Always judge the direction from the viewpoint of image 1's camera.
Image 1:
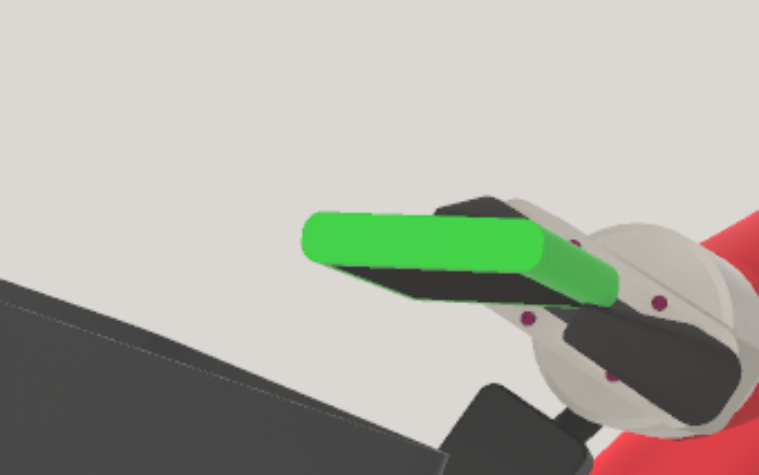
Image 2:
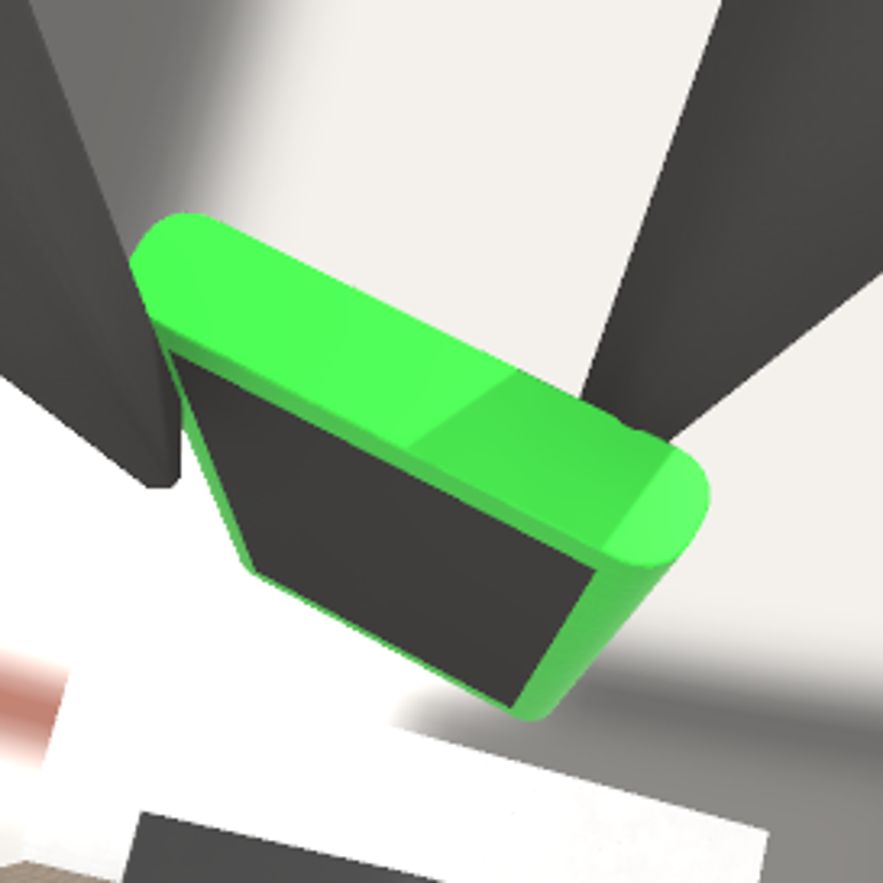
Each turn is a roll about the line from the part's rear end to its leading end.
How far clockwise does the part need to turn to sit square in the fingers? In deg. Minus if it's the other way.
+29
